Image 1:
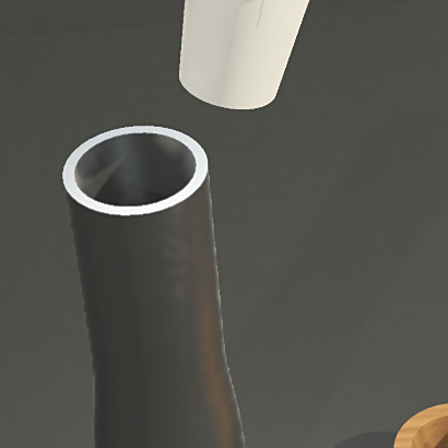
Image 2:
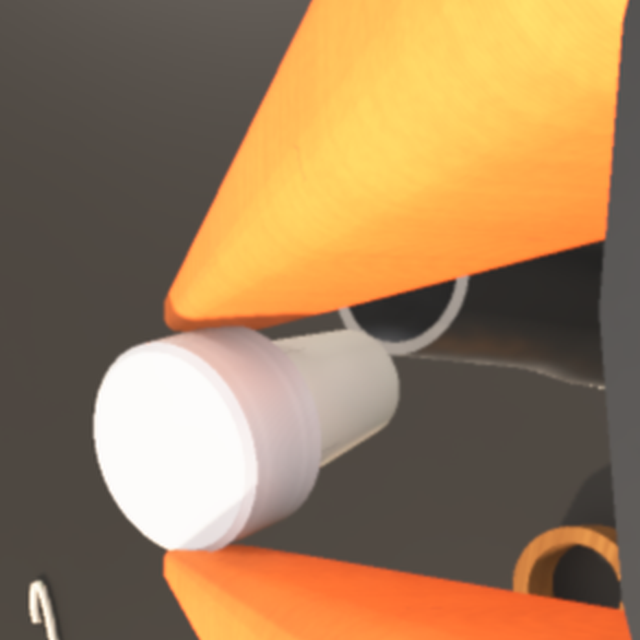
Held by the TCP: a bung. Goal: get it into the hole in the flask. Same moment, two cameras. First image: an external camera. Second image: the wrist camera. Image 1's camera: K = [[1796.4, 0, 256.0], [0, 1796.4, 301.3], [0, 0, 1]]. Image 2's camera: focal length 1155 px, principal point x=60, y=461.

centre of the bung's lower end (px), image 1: x=227, y=82
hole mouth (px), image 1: x=135, y=168
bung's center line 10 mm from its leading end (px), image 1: x=239, y=29
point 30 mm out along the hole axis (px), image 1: x=116, y=15
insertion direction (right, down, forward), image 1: [0.05, 0.75, 0.66]
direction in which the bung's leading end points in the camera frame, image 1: [-0.19, 0.79, 0.58]
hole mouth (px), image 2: x=398, y=277
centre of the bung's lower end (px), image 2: x=351, y=383
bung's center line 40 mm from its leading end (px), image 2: x=169, y=450
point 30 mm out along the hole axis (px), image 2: x=274, y=255
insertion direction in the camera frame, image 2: [0.77, 0.00, 0.64]
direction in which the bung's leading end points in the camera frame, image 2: [0.74, -0.26, 0.62]
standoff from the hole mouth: 12.5 mm
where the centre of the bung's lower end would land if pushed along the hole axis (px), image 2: x=400, y=386
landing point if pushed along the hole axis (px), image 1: x=232, y=144
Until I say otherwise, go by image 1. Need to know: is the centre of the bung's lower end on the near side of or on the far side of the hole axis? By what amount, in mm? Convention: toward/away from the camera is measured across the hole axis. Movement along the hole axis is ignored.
far side, 4.3 mm
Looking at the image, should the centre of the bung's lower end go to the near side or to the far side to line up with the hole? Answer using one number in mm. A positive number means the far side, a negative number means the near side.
-4.3
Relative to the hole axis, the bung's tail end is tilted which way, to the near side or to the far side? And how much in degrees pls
far side, 4 degrees
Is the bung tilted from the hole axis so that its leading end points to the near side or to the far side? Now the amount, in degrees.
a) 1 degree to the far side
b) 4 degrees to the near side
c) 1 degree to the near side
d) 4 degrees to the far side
b
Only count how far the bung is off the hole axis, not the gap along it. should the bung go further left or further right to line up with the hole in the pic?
further left
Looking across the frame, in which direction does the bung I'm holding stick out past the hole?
To the right.
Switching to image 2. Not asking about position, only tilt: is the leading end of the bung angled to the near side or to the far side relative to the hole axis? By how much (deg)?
far side, 3 degrees
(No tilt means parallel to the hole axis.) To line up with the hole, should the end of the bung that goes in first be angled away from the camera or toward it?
toward
